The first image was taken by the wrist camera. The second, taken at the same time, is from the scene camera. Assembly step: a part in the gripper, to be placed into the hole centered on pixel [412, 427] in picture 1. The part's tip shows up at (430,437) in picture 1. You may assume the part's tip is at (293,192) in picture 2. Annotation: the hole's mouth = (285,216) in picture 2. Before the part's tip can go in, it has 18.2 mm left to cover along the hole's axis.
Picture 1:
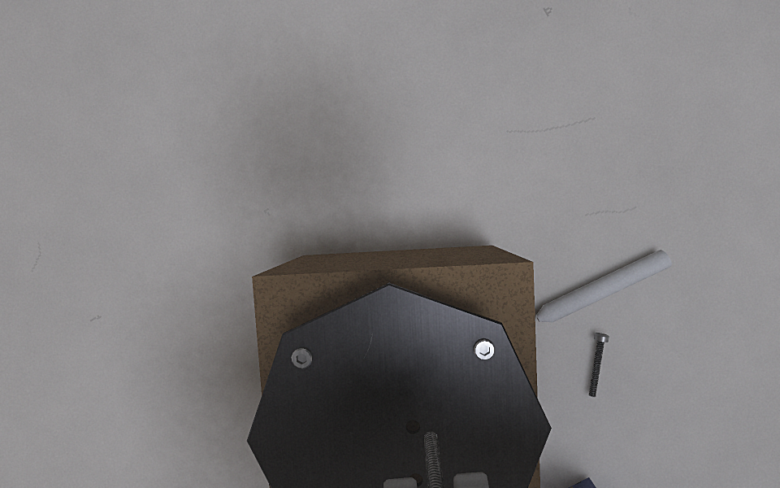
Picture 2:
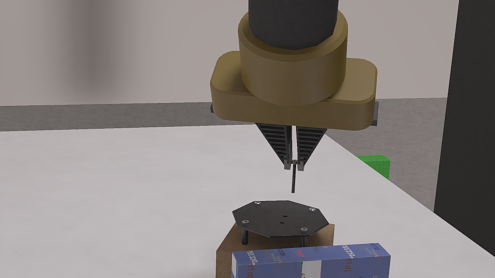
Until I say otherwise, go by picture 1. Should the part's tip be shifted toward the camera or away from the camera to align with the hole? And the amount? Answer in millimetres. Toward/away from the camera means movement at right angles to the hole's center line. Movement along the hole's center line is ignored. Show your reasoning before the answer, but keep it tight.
Picture 1: tip at (430,437), hole at (412,427)
Picture 2: tip at (293,192), hole at (285,216)
Let g be the gap along the axis, d the offset away from picture 1's camera, and s the offset to the right in picture 1
s ≈ 4.0 mm
In picture 1 it looks 2.1 mm out along the axis: 0.45 g + 0.89 d - 0.03 s = 2.1
In picture 2 it looks 19.1 mm out along the axis: 0.93 g - 0.37 d - 0.06 s = 19.1
Solving: g = 18.1 mm, d = -6.7 mm
Answer: 6.7 mm away

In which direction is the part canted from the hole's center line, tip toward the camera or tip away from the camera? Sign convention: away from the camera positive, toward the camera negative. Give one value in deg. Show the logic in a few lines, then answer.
If it were straight, the part would be seen about 28° from end-on
It's seen about 28° from end-on
Its rear end leans 28 - 28 = 0°
Answer: 0

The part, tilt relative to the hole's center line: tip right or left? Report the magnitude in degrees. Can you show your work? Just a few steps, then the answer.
Tip at (430,437)
10 mm back along its center line: (433,464)
If it were straight, that would be at (433,464)
The difference has a component of 0.0 px left
At about 5.24 px/mm, that's 0.0 / 5.24 = 0.0 mm
Its rear end leans asin(0.0 / 10) = 0° that way
Answer: 0°

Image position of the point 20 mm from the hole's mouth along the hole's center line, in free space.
(413,473)

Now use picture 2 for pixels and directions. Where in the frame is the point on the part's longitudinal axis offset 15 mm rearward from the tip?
(294,174)

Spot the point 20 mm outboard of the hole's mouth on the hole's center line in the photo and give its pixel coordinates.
(286,192)

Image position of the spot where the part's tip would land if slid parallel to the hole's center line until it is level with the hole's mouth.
(291,213)

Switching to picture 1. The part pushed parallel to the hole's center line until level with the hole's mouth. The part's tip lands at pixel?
(427,401)
